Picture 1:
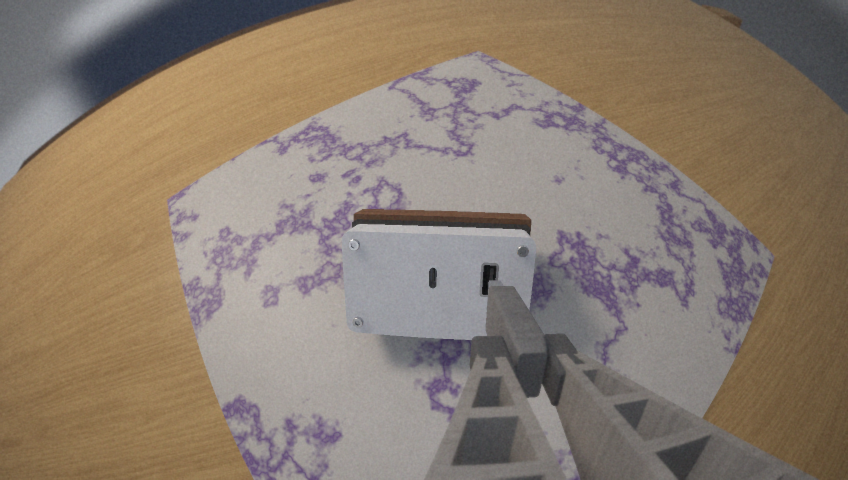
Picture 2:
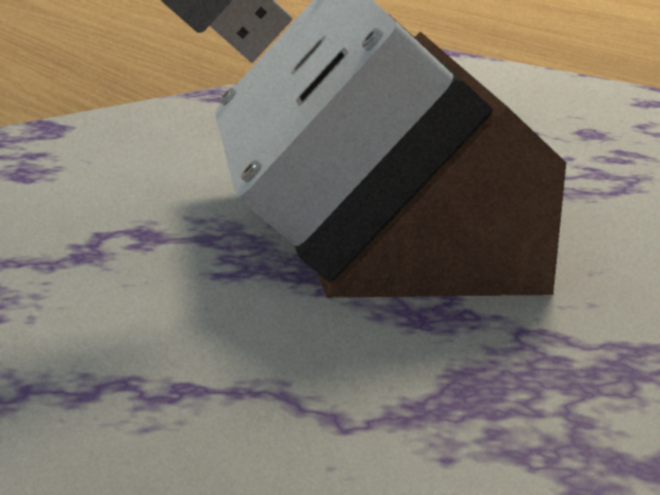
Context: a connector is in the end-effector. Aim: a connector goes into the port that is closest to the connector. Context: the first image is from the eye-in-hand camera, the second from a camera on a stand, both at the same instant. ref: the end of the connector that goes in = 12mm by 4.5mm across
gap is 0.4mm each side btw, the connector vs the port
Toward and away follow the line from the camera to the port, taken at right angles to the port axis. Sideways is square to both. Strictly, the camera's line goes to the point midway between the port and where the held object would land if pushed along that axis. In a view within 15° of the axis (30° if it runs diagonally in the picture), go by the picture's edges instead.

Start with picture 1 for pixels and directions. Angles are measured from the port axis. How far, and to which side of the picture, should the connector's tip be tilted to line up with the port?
5° to the right

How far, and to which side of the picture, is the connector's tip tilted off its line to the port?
5° to the left

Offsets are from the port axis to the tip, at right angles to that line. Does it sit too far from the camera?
Yes.

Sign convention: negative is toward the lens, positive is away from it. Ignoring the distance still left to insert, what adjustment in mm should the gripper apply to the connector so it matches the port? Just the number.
-1.4

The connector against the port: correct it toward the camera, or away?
toward the camera
